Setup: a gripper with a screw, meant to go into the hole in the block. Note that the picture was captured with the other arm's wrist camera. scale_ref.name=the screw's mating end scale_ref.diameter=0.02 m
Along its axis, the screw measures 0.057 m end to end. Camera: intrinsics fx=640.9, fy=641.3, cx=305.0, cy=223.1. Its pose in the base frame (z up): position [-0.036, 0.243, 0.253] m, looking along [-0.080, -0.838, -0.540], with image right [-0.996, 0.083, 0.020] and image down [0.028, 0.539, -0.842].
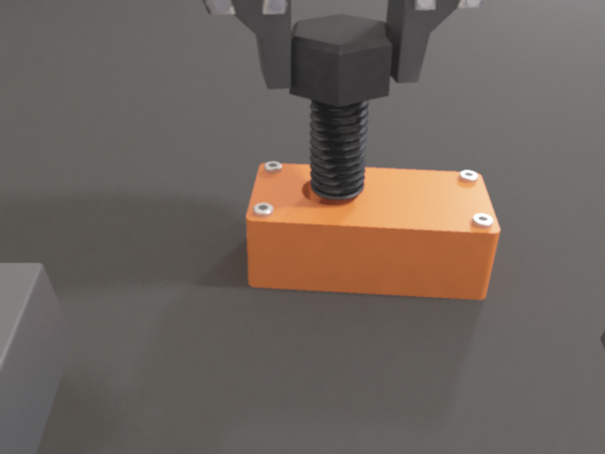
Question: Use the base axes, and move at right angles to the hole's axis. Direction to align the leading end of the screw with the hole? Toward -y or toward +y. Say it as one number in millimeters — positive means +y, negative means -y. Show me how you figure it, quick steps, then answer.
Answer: Move to the right ≈ -2.4 mm, along [-0.99, 0.14, 0.00]
Move further from the camera ≈ 2.4 mm, along [-0.14, -0.99, 0.00]
y: -2.4 × 0.14 + 2.4 × -0.99 = -2.7 mm
Final answer: -2.7
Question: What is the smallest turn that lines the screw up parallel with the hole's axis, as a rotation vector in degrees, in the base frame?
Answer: [1, -2, 0]
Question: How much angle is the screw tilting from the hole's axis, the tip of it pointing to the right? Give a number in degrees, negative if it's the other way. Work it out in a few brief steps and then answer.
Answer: Tip at (337, 187)
50 mm back along its center line: (340, 50)
If it were straight, that would be at (344, 49)
The difference has a component of 4.4 px to the left
At about 3.17 px/mm, that's 4.4 / 3.17 = 1.4 mm
Its back end leans asin(1.4 / 50) = 2° that way, so its tip points to the right
Final answer: 2
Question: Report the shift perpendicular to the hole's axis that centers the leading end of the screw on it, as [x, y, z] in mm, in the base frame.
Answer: [2.0, -2.7, 0.0]
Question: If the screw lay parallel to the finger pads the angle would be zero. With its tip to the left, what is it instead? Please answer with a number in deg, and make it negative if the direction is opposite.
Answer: -2
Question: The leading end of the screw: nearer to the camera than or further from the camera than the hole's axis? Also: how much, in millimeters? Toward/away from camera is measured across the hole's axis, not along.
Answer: nearer, 2.4 mm
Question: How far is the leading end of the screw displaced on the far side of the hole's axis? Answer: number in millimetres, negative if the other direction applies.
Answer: -2.4
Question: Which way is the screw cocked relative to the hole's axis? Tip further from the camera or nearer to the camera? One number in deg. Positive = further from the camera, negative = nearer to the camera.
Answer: 1
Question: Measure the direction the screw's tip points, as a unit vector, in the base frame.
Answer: [-0.03, -0.02, -1.00]
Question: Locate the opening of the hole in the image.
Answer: (330, 190)
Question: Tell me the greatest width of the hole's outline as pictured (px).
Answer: 58 px
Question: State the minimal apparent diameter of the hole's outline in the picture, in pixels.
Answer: 29 px
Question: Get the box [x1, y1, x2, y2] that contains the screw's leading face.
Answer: [312, 174, 362, 200]
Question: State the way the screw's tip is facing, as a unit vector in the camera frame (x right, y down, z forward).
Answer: [0.01, 0.83, 0.56]
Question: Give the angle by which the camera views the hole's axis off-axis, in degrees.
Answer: 60°
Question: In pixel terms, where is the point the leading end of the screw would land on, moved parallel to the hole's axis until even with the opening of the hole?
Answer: (336, 194)
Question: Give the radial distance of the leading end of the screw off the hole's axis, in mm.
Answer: 3.4 mm
